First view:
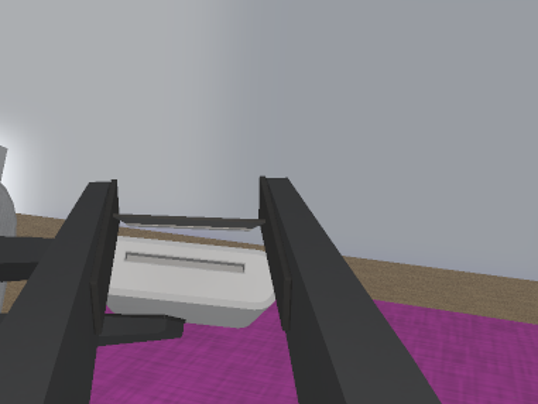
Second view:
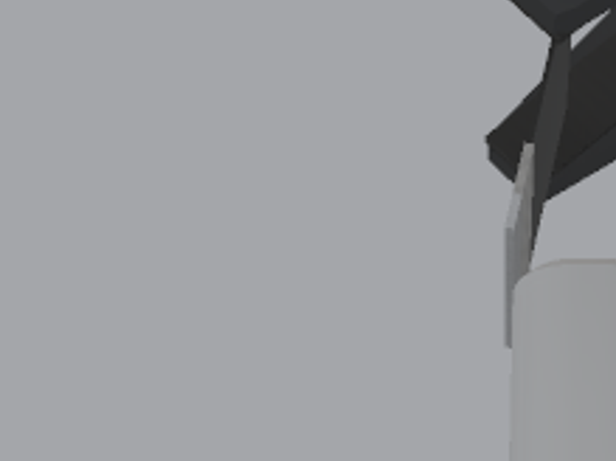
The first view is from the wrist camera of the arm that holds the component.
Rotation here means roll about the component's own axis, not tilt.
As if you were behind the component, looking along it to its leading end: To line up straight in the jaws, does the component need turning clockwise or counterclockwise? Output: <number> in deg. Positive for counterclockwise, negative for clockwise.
3.5
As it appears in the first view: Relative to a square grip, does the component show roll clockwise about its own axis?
yes
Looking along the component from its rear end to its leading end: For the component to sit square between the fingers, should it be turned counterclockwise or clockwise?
counterclockwise
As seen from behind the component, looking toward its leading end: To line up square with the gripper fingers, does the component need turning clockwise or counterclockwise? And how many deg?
counterclockwise, 3.5 degrees
